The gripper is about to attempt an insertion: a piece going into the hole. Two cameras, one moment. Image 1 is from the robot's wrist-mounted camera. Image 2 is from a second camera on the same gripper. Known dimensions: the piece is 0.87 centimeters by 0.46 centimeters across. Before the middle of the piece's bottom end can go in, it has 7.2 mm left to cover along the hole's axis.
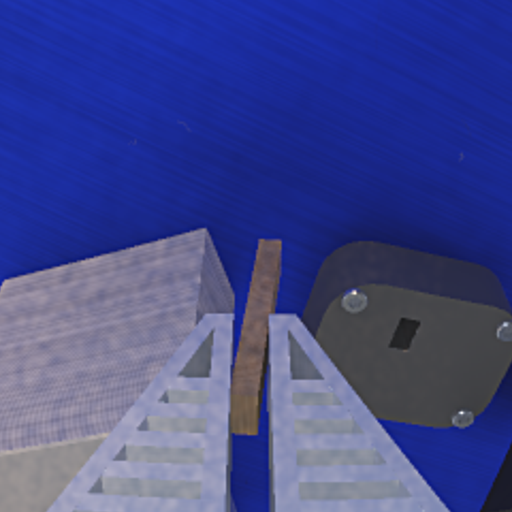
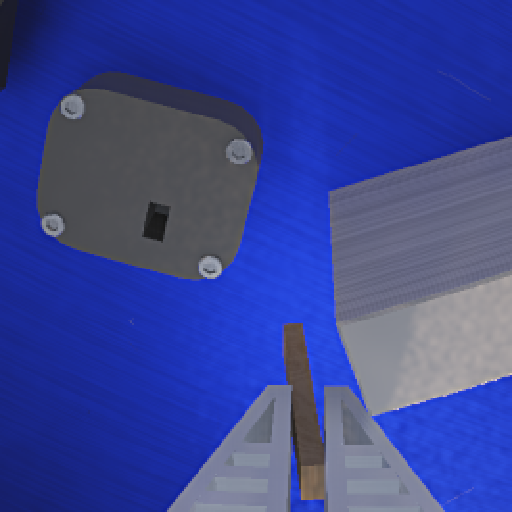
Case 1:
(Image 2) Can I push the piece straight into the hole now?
Not yet. Tilt the piece's rear end 5° left, pivoting on its tip. Turn it 14° clockwise, as seen from its rear end. Shift the piece 38 mm left and 18 mm closer to the camera. Then slide it straight in.

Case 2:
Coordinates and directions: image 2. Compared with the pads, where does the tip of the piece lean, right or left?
Left

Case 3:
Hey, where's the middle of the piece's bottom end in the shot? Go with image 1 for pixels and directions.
[269, 257]

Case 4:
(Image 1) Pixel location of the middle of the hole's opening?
[404, 334]

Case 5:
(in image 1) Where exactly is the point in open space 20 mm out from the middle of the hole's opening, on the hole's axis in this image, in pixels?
[417, 388]

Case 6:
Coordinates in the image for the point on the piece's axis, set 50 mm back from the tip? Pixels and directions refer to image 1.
[243, 411]

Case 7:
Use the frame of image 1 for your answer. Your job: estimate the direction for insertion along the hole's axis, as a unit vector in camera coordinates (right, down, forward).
[-0.06, -0.35, 0.93]

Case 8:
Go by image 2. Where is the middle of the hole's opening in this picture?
[155, 221]

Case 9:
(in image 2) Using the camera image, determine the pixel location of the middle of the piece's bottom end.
[292, 339]

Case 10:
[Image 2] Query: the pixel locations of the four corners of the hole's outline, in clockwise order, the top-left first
[149, 201], [169, 207], [162, 241], [142, 236]

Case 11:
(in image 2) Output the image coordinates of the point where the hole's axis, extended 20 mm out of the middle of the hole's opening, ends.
[137, 257]

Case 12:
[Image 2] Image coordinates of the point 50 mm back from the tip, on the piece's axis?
[313, 479]

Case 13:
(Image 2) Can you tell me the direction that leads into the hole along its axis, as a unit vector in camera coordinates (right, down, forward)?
[-0.07, -0.32, 0.94]

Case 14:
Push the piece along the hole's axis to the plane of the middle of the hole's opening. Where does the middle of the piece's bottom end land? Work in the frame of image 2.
[293, 324]

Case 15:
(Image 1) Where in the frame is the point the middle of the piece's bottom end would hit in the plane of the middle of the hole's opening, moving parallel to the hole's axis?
[269, 240]

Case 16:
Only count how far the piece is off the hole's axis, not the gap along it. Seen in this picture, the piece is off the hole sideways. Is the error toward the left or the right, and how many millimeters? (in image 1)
Toward the left, 28 mm

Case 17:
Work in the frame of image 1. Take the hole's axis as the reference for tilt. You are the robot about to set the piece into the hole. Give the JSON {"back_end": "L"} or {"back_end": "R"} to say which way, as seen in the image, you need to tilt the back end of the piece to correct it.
{"back_end": "R"}

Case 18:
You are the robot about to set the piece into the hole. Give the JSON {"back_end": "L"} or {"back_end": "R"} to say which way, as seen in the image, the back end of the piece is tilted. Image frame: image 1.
{"back_end": "L"}
